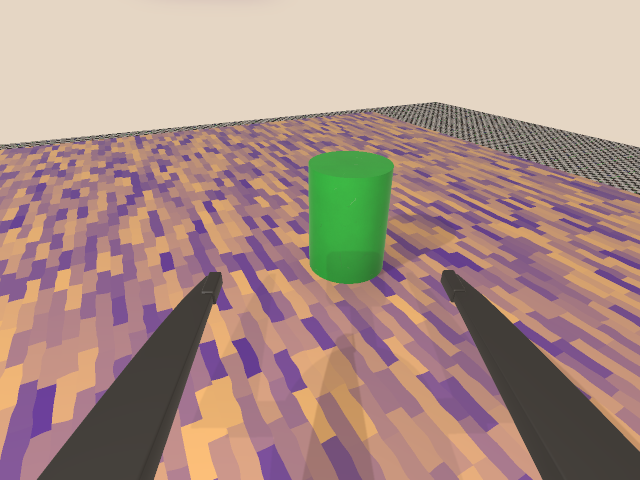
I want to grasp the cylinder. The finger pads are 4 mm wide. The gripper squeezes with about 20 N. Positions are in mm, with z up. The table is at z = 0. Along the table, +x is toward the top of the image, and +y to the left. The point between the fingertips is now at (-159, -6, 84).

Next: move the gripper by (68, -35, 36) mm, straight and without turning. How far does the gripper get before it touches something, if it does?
All the way

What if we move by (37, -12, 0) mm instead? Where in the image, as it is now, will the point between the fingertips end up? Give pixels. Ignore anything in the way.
(352, 238)

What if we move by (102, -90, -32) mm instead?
(444, 232)

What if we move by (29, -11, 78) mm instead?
(358, 94)

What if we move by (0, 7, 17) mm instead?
(317, 247)
